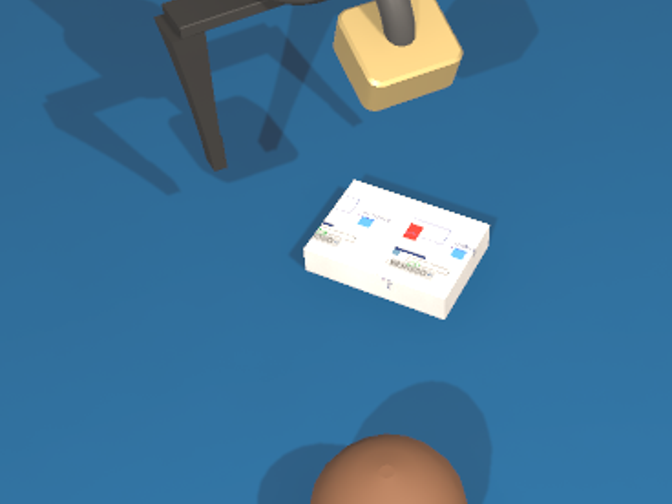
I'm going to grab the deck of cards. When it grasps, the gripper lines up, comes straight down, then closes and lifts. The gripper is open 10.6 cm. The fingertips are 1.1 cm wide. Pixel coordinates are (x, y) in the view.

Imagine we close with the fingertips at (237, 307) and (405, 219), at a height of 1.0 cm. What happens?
A finger hits the deck of cards on the way in.
